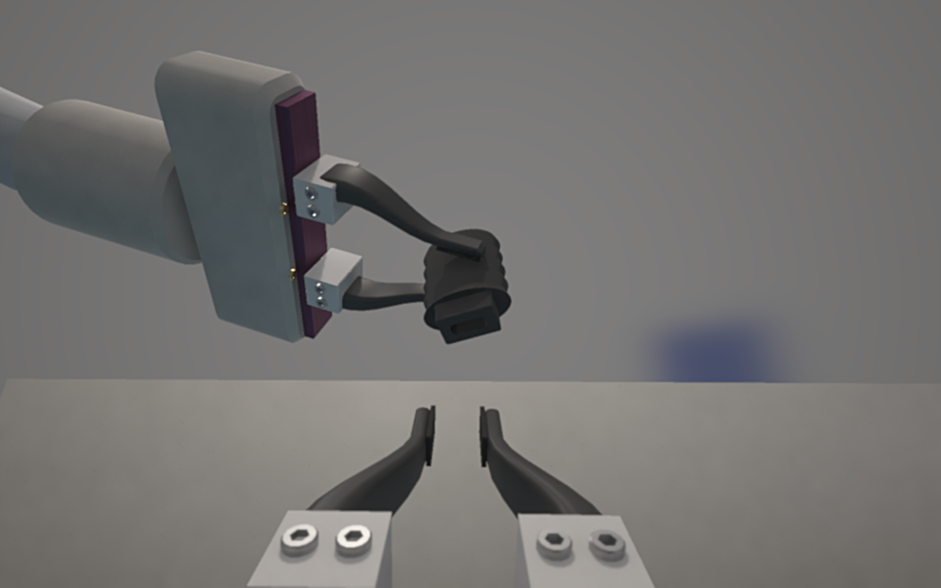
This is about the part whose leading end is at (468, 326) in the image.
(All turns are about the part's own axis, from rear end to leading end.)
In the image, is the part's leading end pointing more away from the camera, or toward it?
toward
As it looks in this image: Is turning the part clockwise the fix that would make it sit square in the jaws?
yes
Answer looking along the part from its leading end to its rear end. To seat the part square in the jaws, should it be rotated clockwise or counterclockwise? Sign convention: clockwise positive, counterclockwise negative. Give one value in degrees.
24
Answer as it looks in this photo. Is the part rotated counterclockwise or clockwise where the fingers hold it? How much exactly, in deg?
counterclockwise, 24°
